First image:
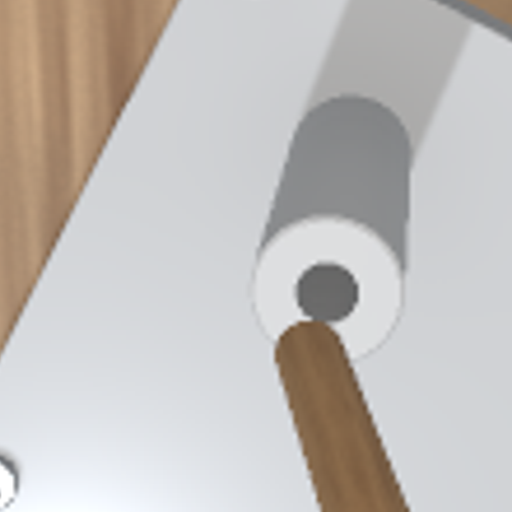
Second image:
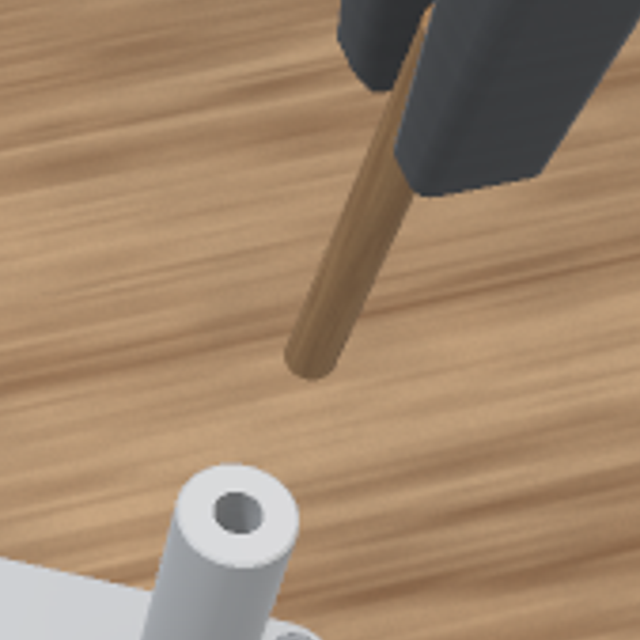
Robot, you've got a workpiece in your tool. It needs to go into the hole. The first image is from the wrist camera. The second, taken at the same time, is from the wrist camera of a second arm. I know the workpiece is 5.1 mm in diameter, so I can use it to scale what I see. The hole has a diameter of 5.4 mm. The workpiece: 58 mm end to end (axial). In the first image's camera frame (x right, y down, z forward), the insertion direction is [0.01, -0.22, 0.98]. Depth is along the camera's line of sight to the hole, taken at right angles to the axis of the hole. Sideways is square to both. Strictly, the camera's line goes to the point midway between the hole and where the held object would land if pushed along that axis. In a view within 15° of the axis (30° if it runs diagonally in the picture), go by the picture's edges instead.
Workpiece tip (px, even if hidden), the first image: [308, 351]
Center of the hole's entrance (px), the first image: [327, 293]
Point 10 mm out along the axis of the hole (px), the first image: [321, 325]
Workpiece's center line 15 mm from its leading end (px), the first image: [333, 422]
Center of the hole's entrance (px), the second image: [238, 513]
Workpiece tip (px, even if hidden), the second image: [309, 359]
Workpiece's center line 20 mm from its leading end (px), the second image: [352, 261]
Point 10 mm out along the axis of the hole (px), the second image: [253, 461]
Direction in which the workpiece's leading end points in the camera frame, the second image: [0.03, 0.41, 0.91]
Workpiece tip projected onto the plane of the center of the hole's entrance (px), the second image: [262, 507]
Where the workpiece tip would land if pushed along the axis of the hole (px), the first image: [325, 261]
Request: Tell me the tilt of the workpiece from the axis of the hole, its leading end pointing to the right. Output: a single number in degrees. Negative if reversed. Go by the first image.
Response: -9
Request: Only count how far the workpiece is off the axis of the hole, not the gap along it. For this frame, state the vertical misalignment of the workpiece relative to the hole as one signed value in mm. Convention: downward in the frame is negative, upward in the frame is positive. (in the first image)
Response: +2.8 mm
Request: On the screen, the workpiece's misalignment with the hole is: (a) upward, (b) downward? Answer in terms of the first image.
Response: (a) upward
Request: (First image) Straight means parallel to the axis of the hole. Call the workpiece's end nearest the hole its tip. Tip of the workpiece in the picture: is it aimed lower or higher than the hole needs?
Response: higher
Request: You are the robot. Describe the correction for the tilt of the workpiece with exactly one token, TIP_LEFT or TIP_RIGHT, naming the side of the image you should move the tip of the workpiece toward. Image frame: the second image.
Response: TIP_RIGHT
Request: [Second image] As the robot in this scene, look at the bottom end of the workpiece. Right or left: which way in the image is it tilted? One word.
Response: left
